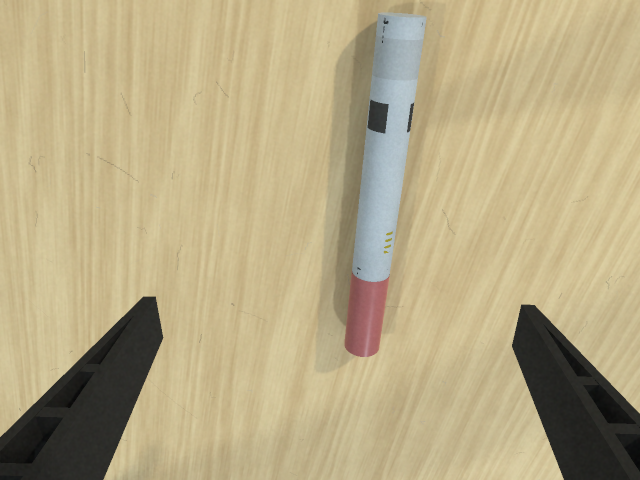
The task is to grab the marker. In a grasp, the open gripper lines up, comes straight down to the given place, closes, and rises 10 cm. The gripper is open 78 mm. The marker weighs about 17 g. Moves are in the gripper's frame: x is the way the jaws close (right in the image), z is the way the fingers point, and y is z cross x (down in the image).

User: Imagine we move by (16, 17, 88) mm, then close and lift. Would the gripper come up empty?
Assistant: Yes.
